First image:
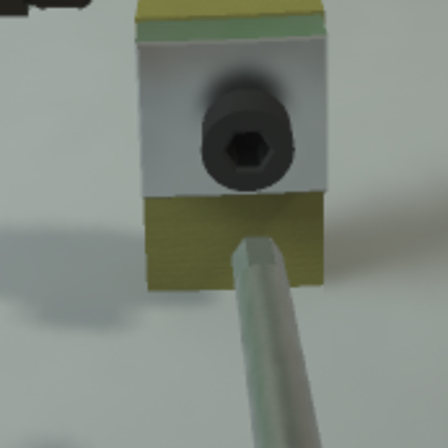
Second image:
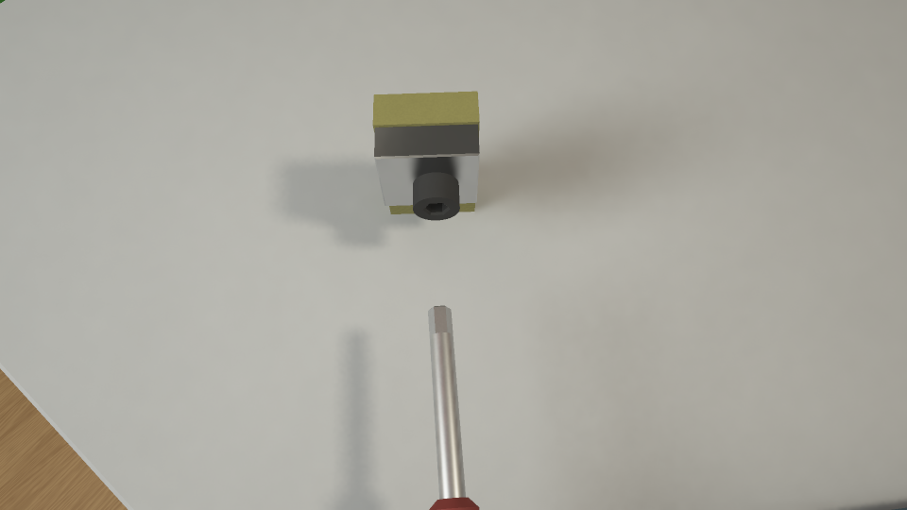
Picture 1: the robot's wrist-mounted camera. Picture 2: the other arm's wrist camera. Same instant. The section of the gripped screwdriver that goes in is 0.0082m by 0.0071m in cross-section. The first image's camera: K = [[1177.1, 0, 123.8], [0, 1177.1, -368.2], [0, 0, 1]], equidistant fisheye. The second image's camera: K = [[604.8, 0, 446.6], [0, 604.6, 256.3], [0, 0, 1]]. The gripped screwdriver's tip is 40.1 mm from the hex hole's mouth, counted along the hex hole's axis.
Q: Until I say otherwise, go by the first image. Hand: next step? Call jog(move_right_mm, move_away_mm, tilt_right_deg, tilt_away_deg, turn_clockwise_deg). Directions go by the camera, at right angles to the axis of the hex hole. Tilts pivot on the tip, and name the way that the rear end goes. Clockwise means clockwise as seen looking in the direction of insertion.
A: jog(-0.1, 0.0, -2, 0, -2)
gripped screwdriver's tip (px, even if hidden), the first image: (256, 254)
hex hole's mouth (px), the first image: (248, 151)
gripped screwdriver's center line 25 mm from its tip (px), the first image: (270, 338)
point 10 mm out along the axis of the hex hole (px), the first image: (249, 174)
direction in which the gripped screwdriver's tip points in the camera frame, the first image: [0.02, 0.00, 1.00]
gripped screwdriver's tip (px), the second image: (439, 308)
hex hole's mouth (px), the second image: (436, 209)
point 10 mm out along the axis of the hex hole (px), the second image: (437, 232)
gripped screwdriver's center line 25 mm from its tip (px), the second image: (444, 379)
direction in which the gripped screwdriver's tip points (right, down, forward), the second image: [-0.07, -0.90, 0.42]
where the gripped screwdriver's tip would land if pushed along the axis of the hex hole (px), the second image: (436, 209)
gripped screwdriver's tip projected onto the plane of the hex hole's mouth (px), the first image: (248, 151)

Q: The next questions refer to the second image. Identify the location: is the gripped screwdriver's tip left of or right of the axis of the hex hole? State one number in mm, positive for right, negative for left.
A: 0

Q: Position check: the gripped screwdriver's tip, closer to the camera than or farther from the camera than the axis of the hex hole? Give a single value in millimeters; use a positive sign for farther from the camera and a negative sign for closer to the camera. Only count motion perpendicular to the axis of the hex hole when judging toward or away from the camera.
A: 0
